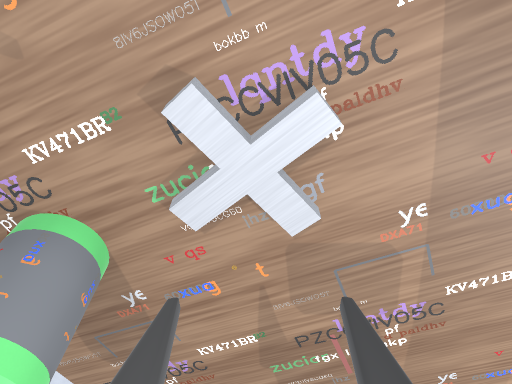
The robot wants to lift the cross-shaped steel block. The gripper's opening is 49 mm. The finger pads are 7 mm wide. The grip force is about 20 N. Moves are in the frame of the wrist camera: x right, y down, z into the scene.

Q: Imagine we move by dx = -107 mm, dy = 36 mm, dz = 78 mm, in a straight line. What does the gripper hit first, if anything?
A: The bottle

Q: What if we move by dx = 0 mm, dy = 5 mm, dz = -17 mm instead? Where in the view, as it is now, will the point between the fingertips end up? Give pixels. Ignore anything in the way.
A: [260, 344]

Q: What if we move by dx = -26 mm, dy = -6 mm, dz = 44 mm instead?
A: [198, 257]

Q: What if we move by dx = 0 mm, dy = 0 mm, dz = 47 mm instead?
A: [257, 268]

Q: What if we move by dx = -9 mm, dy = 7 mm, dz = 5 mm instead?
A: [232, 319]

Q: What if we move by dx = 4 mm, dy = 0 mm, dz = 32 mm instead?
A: [269, 276]

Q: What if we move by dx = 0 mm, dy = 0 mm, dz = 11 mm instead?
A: [259, 292]

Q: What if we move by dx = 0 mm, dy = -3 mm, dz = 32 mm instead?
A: [258, 270]
